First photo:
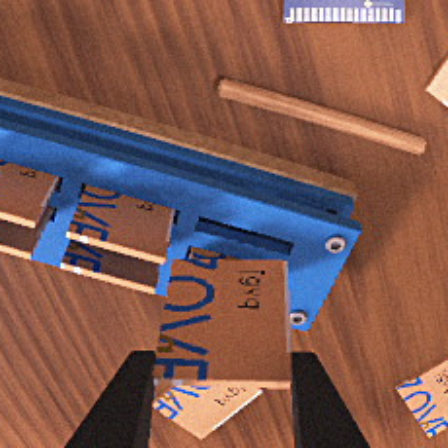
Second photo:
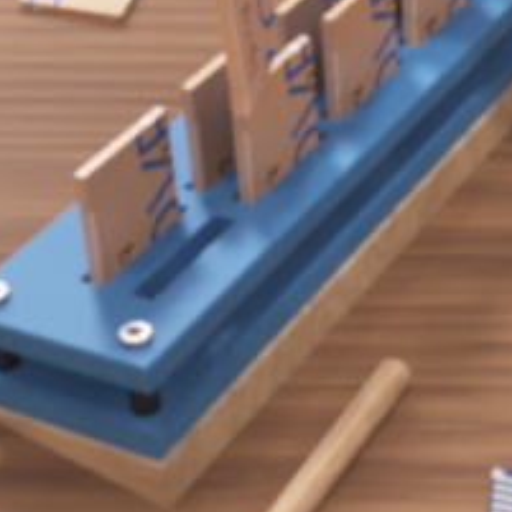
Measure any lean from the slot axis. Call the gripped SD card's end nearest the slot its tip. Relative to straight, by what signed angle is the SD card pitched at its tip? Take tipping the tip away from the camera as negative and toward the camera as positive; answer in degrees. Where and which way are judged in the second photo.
+2°
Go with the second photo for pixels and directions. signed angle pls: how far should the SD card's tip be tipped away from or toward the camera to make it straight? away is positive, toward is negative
+2°
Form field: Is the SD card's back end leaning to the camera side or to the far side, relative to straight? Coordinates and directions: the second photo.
The back end leans 2° to the far side.
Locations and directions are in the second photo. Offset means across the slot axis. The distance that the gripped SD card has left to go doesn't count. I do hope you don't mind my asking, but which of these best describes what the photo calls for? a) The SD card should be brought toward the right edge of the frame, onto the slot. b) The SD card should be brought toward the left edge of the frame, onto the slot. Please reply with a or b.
b
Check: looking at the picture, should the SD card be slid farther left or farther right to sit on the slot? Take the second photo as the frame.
Farther left
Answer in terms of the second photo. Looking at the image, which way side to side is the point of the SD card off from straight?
Right
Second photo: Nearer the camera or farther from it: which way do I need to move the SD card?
Farther from it.
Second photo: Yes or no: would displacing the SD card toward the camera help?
No
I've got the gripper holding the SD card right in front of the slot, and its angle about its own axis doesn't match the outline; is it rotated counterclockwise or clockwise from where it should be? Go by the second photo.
It's rotated 18° counterclockwise from where it should be.
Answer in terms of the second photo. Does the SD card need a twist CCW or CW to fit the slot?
It needs an 18° twist CW.
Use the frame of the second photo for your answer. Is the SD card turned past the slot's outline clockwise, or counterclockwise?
counterclockwise
